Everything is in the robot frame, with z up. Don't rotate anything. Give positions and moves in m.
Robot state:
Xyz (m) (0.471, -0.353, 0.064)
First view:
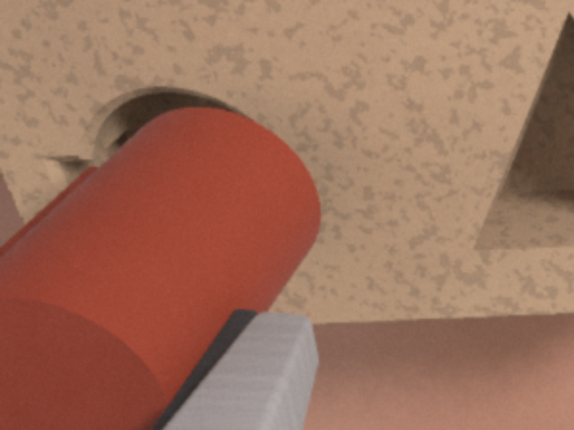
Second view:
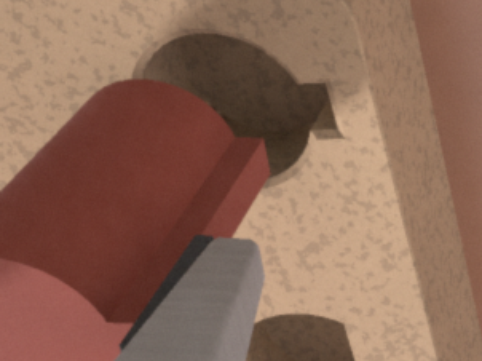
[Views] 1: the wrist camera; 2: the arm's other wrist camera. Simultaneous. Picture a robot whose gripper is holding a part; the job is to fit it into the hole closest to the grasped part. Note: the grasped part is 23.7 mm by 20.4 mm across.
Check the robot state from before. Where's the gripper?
(0.471, -0.353, 0.064)

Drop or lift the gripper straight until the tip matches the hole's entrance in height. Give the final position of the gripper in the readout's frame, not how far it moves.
(0.471, -0.353, 0.057)
